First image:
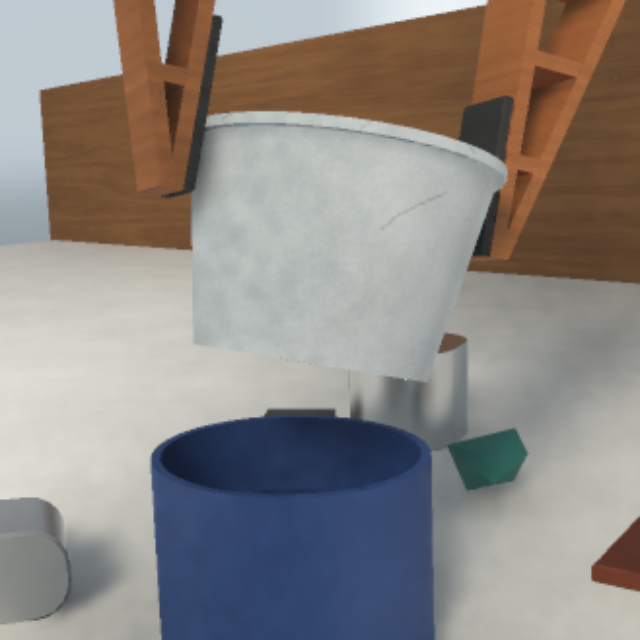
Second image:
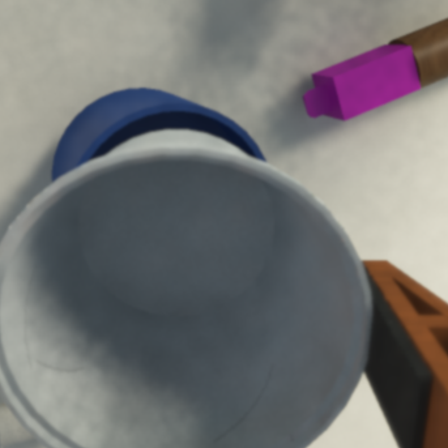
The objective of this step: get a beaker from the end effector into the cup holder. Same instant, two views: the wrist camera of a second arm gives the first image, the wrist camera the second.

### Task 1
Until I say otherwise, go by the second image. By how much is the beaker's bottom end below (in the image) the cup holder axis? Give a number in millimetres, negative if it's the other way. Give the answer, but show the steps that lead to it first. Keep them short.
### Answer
Leading end at (176,227), cup holder at (173,211)
Gap along the axis ≈ 17.7 mm
Pushed straight in, it lands at (157,206)
Its miss has a component of 6.4 px toward the top of the picture
Scale that way ≈ 3.83 px/mm
Offset = 6.4 / 3.83 = 1.7 mm
=> -1.7
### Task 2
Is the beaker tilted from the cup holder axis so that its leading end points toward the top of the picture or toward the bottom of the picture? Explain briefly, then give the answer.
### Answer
Leading end at (176,227)
30 mm back along its center line: (176,298)
If it were straight, that would be at (220,279)
The difference has a component of 16.5 px toward the bottom of the picture
At about 5.31 px/mm, that's 16.5 / 5.31 = 3.1 mm
Its rear end leans asin(3.1 / 30) = 6° that way, so its leading end points toward the top of the picture
=> up
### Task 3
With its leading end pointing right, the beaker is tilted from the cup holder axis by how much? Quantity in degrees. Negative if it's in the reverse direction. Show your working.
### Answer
Leading end at (176,227)
30 mm back along its center line: (176,298)
If it were straight, that would be at (220,279)
The difference has a component of 42.5 px left
At about 5.45 px/mm, that's 42.5 / 5.45 = 7.8 mm
Its rear end leans asin(7.8 / 30) = 15° that way, so its leading end points right
=> 15
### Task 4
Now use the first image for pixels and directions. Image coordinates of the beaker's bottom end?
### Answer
(307,362)
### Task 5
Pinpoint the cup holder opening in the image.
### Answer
(288,451)
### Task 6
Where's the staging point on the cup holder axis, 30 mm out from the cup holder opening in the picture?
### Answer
(282,301)
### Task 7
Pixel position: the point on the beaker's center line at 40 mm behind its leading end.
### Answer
(340,161)
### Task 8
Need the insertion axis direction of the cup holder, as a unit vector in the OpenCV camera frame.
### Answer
[0.06, 0.99, 0.15]
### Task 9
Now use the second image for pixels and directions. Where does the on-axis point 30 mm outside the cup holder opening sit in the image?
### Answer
(211,252)
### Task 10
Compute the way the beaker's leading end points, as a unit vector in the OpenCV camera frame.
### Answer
[0.00, -0.29, 0.96]
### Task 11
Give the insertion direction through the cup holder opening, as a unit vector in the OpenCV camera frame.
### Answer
[-0.26, -0.18, 0.95]
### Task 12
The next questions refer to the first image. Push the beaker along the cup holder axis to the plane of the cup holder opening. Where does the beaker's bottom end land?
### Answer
(311,450)
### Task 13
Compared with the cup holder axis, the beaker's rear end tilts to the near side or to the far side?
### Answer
far side
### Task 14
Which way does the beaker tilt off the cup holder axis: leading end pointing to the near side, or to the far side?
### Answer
near side
